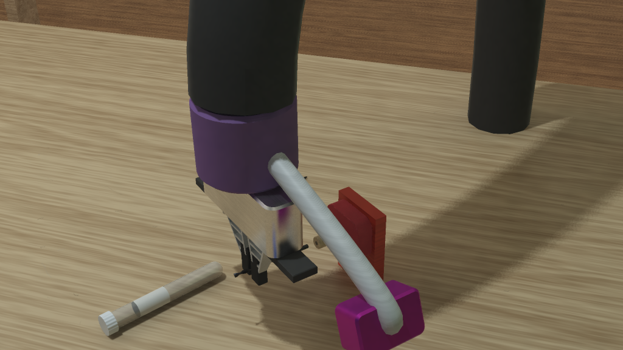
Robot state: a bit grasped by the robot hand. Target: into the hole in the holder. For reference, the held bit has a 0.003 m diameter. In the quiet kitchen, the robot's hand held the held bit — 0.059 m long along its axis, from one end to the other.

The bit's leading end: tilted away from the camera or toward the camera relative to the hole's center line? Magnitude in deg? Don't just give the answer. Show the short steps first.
If it were straight, the bit would be seen about 65° from end-on
It's seen about 66° from end-on
Its tail end leans 66 - 65 = 1° away from the camera, so its leading end points toward the camera
=> Toward, 1°

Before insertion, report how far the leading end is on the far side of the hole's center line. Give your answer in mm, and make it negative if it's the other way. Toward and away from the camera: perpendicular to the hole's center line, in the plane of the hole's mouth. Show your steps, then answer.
Leading end at (307, 245), hole at (316, 243)
Gap along the axis ≈ 6.4 mm
Pushed straight in, it lands at (315, 242)
Its miss has a component of 1.1 px away from the camera
Scale that way ≈ 0.6 px/mm
Offset = 1.1 / 0.6 = 1.8 mm
=> 1.8
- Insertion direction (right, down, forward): [0.84, -0.30, 0.46]
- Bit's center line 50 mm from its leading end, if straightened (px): (246, 270)
